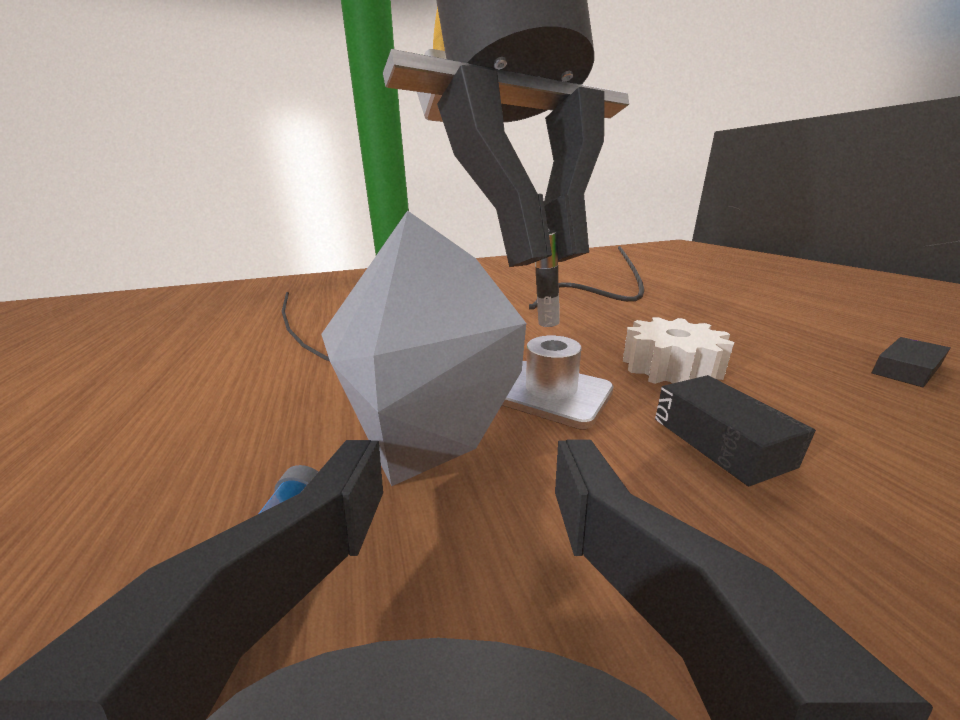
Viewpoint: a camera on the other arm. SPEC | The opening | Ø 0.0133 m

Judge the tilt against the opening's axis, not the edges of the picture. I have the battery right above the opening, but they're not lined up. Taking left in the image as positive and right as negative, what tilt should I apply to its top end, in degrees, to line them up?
-5°
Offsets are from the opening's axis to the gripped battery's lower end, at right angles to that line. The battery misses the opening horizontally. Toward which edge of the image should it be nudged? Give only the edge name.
right
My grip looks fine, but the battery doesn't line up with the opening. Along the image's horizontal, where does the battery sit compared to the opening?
To the left of it.
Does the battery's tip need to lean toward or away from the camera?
It needs to lean toward the camera.
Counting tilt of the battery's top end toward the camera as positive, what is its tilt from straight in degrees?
4°
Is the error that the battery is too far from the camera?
Yes
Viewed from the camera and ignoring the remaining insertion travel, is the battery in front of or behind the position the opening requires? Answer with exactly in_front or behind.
behind
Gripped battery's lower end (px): [549, 323]
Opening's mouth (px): [553, 345]
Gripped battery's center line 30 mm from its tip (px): [546, 263]
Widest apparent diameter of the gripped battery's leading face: 21 px
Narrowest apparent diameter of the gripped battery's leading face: 8 px
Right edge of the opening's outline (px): [567, 346]
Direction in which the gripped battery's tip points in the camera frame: [0.13, 0.87, 0.48]
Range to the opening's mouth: 19.0 cm
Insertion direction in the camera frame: [0.03, 0.90, 0.43]
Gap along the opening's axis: 10.1 mm
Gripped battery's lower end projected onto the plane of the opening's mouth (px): [548, 341]
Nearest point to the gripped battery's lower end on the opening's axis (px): [555, 326]
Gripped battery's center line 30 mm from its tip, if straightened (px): [552, 262]
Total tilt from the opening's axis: 6 deg
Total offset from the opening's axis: 5.1 mm
